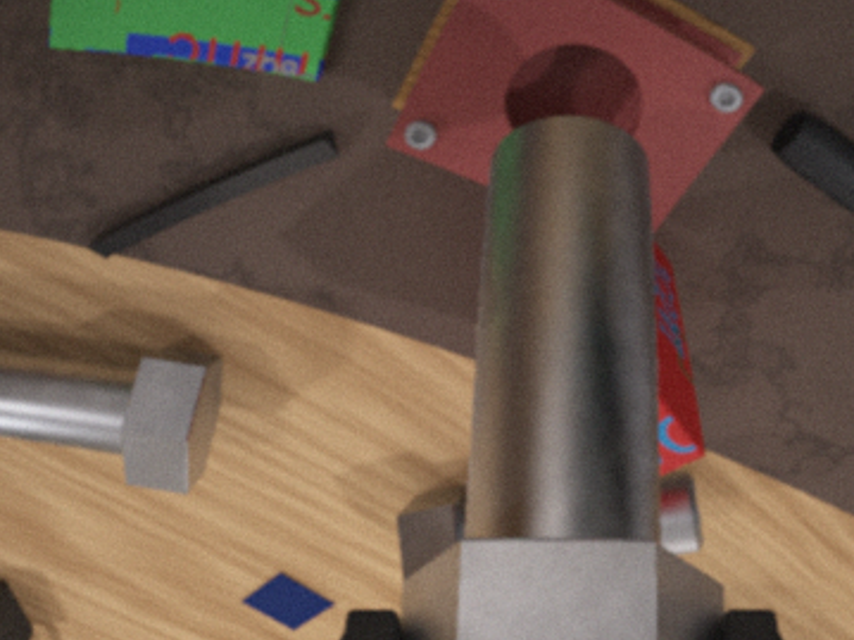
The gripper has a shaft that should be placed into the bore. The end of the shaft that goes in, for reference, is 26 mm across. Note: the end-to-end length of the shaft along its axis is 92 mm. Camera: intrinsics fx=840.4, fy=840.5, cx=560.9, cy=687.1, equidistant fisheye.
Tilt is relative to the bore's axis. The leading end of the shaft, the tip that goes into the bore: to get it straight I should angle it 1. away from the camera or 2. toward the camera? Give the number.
1

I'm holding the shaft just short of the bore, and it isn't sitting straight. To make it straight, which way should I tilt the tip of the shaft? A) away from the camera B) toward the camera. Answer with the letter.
A

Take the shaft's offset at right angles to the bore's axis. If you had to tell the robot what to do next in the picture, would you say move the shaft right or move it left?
I'd say move it right.

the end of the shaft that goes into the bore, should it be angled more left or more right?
left

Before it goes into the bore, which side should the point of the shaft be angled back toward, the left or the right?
It should be angled back toward the left.
